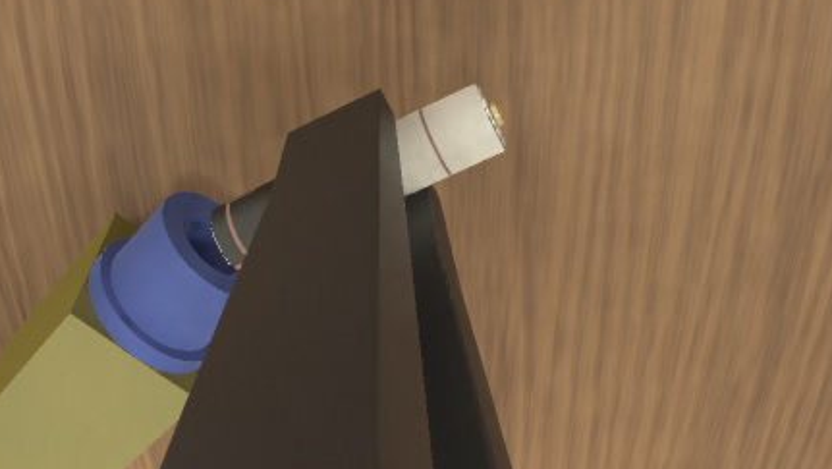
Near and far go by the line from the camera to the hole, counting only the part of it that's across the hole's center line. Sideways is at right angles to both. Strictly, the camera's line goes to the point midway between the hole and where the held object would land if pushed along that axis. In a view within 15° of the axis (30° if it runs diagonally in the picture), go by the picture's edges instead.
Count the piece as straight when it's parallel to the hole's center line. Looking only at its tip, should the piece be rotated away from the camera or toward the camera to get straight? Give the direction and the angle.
Away from the camera, 8.2°
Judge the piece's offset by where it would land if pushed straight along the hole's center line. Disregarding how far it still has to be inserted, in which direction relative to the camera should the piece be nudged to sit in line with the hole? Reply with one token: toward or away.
away
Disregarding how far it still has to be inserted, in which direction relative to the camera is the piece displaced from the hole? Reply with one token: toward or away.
toward
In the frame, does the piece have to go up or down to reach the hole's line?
It has to go up in the frame.
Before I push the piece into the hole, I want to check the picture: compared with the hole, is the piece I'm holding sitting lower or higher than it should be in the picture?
lower
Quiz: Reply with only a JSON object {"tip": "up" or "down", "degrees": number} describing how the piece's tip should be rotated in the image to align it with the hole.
{"tip": "down", "degrees": 18.7}
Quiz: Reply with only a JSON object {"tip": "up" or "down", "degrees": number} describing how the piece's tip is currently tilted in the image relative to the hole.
{"tip": "up", "degrees": 18.7}
